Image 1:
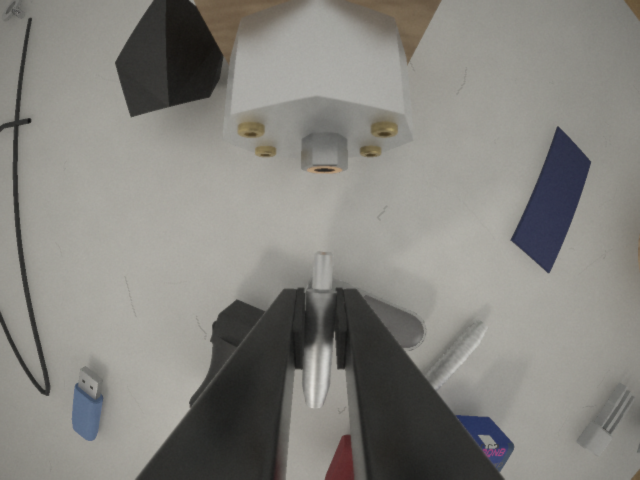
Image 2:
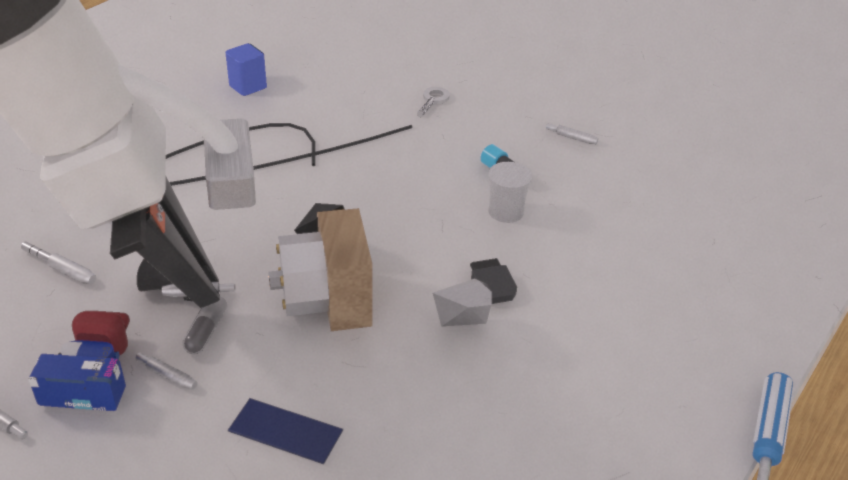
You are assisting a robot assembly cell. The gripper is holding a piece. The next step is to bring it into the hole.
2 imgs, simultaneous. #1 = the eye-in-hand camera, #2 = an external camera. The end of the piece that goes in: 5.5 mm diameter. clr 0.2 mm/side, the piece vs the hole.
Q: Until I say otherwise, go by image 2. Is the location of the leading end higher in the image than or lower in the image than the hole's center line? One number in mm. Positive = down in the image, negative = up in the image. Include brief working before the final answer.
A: Leading end at [235, 287], hole at [269, 280]
Gap along the axis ≈ 22.2 mm
Pushed straight in, it lands at [269, 283]
Its miss has a component of 2.7 px down in the image
Scale that way ≈ 1.51 px/mm
Offset = 2.7 / 1.51 = 1.8 mm
Answer: +1.8
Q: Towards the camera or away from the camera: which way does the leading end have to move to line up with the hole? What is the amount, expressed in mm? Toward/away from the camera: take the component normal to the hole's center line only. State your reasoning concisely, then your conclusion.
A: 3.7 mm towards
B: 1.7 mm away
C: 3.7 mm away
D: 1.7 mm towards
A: Image 2: leading end at [235, 287], hole at [269, 280]
Image 1: leading end at [324, 251], hole at [324, 170]
Let g be the gap along the axis, d the offset away from image 2's camera, and s the offset downward in image 2
s ≈ 1.8 mm
In image 2 it looks 22.2 mm out along the axis: 1.0 g + 0.01 d = 22.2
In image 1 it looks -0.1 mm across the axis (right is positive): -0.75 d + 0.66 s = -0.1
Solving: g = 22.2 mm, d = 1.7 mm
Answer: D
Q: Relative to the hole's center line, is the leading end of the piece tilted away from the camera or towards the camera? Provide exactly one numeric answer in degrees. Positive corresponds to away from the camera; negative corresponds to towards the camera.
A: -1
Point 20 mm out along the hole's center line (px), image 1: [324, 243]
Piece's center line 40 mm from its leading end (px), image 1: [315, 384]
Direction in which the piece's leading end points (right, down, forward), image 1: [0.06, -1.00, 0.01]
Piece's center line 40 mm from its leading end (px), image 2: [173, 290]
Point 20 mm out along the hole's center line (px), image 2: [238, 284]
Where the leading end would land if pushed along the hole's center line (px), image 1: [324, 171]
